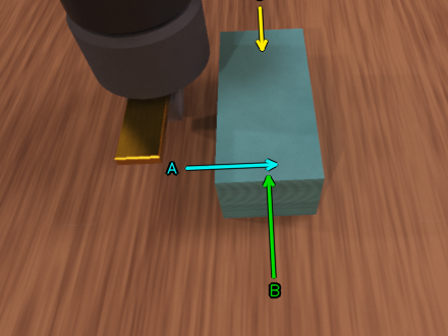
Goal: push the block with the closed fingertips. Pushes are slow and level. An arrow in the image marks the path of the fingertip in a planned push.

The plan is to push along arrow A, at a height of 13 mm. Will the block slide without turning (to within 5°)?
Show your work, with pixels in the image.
The push goes from (186, 168) to (275, 164).
In the image, it goes mostly right.
The center of mass is at (265, 117). Projected to the push's height, it's at (265, 125).
The push's line passes below the center of mass.
Pushing right, below the center of mass, turns it counterclockwise.
Answer: No
